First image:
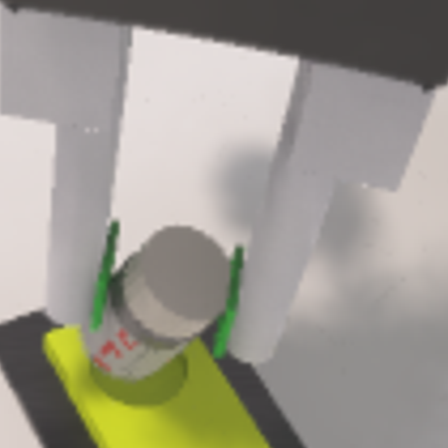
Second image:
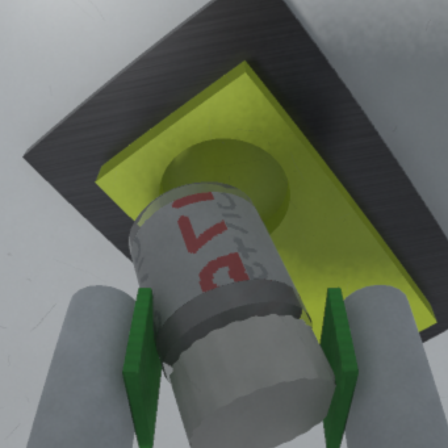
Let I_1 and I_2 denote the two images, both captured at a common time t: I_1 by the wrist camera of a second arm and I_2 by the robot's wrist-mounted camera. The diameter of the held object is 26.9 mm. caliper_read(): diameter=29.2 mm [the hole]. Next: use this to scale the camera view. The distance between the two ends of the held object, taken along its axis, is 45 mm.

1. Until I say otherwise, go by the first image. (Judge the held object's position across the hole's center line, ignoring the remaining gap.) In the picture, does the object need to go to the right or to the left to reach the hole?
It needs to go to the right.

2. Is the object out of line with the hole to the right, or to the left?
left

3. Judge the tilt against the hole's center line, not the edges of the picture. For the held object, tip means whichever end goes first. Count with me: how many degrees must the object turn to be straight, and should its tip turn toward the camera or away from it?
10 degrees, toward the camera.

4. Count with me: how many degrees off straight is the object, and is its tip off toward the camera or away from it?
10 degrees, away from the camera.

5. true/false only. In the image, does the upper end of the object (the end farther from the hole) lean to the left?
false

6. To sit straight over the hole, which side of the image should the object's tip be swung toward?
Right

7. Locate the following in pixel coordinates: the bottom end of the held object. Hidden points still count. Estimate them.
(120, 338)

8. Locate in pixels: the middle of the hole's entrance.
(138, 364)

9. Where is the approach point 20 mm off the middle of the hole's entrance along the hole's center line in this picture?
(147, 323)

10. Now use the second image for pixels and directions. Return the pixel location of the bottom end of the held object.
(191, 226)

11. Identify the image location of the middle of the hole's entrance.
(224, 197)

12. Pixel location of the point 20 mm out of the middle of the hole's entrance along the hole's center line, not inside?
(223, 253)

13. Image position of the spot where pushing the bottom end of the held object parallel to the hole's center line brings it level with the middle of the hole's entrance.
(194, 197)

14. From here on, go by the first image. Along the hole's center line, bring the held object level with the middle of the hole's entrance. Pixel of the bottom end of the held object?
(116, 360)

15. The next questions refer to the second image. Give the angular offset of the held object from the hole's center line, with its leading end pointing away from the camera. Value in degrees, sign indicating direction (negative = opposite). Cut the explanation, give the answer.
-9
